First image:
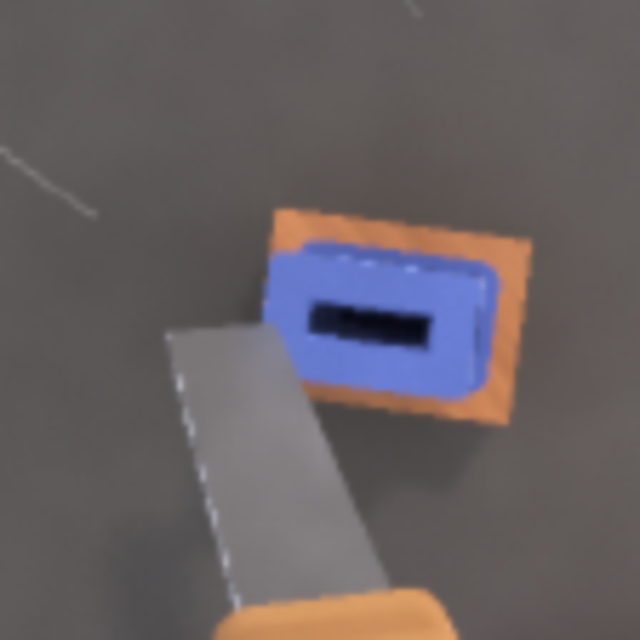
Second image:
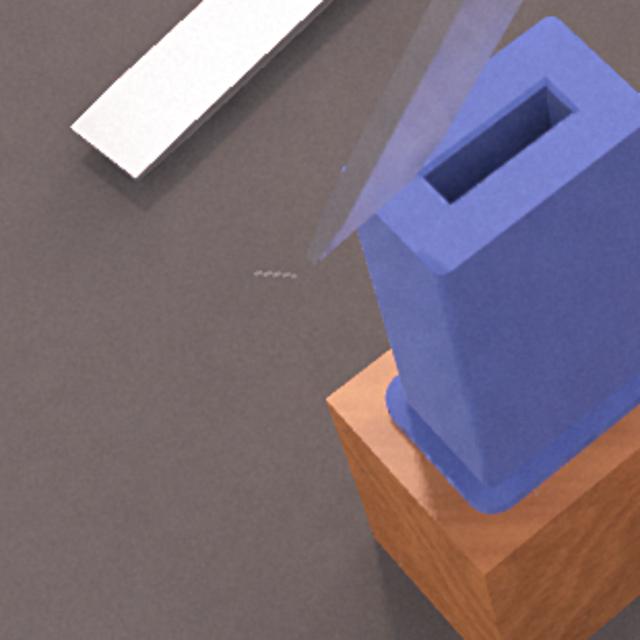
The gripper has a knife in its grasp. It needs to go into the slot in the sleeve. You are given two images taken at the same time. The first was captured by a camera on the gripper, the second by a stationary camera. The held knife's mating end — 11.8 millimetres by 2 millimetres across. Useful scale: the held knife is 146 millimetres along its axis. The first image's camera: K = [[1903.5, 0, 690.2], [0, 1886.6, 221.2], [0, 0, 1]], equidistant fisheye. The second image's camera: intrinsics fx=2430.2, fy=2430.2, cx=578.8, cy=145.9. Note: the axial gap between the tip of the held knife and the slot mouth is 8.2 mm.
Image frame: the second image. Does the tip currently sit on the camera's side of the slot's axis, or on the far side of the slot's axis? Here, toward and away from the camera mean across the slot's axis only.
Camera's side

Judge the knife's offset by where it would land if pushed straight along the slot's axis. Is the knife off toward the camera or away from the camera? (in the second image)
toward the camera

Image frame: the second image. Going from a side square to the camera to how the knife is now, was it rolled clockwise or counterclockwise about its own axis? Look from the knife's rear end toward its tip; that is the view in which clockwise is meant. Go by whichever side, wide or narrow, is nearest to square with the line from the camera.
Clockwise

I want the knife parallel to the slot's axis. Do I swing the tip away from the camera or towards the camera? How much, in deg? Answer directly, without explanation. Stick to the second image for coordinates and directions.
6° towards

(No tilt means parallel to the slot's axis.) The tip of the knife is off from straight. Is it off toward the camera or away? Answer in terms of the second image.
away

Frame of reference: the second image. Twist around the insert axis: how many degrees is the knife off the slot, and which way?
10°, counterclockwise

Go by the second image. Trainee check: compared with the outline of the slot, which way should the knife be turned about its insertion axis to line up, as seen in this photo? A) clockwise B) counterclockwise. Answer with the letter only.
A

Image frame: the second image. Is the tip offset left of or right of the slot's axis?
Left

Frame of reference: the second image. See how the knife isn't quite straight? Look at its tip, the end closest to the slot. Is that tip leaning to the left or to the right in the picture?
Left

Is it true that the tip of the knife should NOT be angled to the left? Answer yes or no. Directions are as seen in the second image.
yes
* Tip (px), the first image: (220, 331)
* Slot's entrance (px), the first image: (368, 325)
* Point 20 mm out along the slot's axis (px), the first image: (354, 331)
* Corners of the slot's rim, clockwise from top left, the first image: (310, 301), (430, 317), (426, 350), (306, 334)
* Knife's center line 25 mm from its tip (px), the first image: (249, 417)
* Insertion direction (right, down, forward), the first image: [-0.10, 0.03, 0.99]
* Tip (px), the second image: (359, 217)
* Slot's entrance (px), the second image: (497, 141)
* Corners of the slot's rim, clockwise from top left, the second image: (421, 174), (544, 82), (572, 109), (449, 202)
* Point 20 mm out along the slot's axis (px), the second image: (473, 5)
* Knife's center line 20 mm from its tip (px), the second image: (429, 91)
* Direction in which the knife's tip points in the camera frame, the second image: [-0.33, 0.48, 0.81]
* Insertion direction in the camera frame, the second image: [0.06, 0.52, 0.85]
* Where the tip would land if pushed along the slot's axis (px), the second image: (373, 267)
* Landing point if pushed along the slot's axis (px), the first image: (231, 329)

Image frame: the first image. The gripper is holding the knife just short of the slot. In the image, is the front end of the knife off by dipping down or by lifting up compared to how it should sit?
up

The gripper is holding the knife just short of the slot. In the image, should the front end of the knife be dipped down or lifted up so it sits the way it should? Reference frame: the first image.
down
